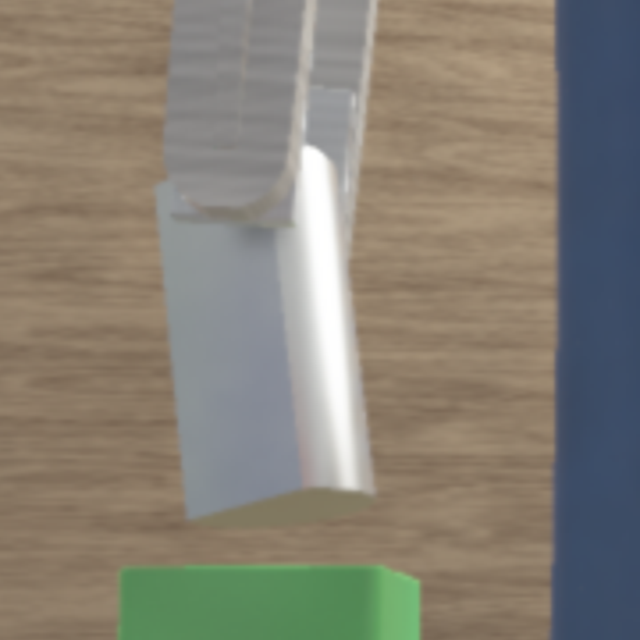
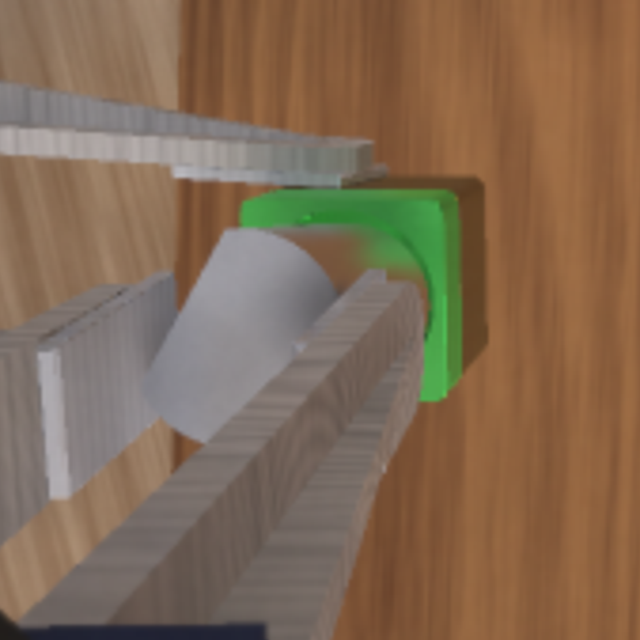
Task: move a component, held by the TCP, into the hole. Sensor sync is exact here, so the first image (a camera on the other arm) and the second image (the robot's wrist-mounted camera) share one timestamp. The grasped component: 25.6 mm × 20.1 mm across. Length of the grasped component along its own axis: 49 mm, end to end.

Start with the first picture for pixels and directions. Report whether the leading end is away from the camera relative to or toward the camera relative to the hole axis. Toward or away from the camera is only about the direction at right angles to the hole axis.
Away
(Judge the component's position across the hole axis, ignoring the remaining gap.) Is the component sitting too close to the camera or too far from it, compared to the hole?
Too far
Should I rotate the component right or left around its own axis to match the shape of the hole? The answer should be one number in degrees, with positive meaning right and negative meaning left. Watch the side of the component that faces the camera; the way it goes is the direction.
28.2
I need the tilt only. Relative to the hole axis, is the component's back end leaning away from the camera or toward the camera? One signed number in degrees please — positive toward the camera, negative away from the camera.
-4.7
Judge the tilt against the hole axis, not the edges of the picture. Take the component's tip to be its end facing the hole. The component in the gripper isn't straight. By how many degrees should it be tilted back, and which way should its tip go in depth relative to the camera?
4.7°, tip away from the camera
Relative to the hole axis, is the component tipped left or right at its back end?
Left
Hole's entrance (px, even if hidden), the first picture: (282, 574)
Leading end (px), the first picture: (282, 508)
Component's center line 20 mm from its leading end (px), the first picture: (267, 371)
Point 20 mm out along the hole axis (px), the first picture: (285, 430)
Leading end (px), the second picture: (344, 306)
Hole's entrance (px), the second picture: (343, 300)
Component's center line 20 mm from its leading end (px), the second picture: (307, 317)
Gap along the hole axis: 9.4 mm
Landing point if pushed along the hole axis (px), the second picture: (363, 294)
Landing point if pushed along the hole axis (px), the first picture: (280, 576)
